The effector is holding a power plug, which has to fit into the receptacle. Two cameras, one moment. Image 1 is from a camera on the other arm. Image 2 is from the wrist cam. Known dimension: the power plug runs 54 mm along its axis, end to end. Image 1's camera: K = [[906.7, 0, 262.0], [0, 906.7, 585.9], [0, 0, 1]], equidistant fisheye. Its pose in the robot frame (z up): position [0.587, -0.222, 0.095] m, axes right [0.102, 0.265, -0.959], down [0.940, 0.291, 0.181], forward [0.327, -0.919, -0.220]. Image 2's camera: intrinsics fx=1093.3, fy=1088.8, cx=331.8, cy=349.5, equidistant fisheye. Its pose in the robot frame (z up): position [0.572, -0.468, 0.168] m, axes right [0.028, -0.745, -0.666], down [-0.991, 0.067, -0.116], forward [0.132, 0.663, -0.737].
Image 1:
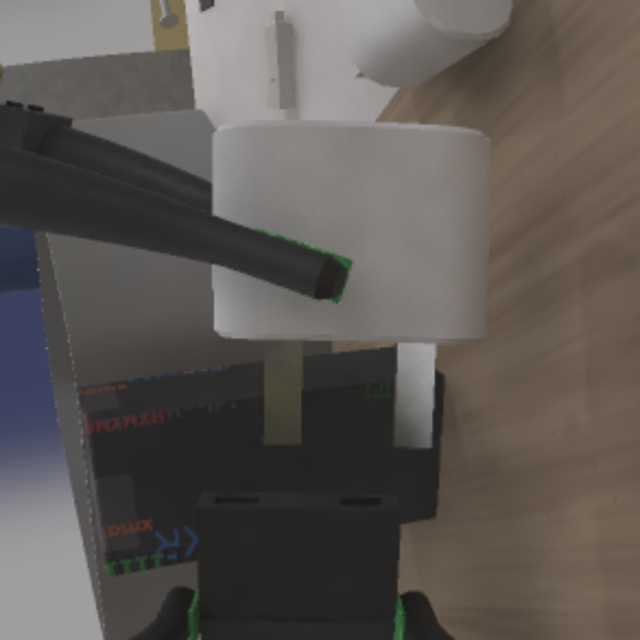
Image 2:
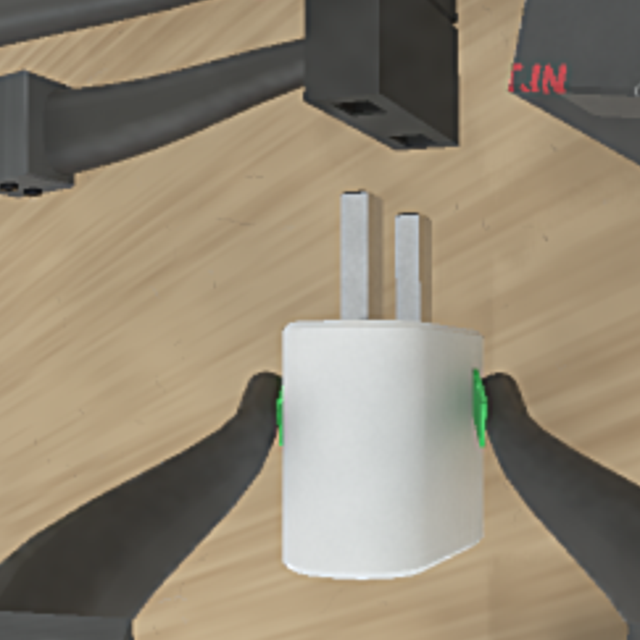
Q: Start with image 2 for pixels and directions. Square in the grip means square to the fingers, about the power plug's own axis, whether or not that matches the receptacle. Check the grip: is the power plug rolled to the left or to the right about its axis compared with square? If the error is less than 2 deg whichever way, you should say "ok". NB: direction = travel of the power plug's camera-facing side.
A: left

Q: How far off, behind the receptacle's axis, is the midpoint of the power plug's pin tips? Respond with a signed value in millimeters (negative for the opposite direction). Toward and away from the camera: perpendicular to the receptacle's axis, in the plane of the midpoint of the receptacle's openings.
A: 9
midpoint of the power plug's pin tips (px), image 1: [347, 446]
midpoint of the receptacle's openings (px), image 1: [299, 500]
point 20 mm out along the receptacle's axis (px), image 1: [300, 388]
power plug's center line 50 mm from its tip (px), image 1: [352, 150]
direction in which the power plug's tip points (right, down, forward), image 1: [0.00, 0.94, 0.35]
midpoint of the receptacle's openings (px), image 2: [388, 125]
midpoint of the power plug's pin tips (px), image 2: [389, 205]
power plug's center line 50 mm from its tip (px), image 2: [389, 531]
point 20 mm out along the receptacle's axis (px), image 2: [389, 260]
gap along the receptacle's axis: 11 mm
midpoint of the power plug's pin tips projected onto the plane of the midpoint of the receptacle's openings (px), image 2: [389, 138]
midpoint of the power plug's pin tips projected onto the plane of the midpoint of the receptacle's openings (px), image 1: [345, 505]

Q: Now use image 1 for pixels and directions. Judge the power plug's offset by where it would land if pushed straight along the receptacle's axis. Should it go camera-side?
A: No.

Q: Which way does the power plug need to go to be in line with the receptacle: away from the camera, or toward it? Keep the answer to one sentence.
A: It needs to go away from the camera.
